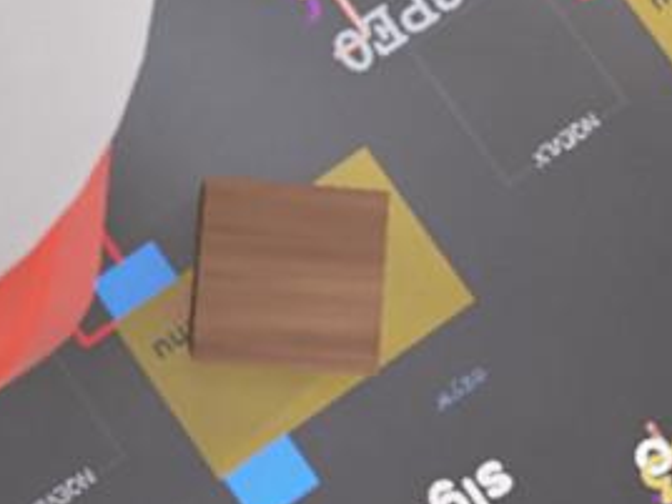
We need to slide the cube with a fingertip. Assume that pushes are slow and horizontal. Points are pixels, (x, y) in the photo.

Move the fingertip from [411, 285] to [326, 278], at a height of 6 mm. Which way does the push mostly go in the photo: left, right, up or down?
left

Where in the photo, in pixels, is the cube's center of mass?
[279, 275]

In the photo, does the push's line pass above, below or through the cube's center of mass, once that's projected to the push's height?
Through it

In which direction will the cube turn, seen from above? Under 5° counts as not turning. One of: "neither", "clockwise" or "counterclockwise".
neither
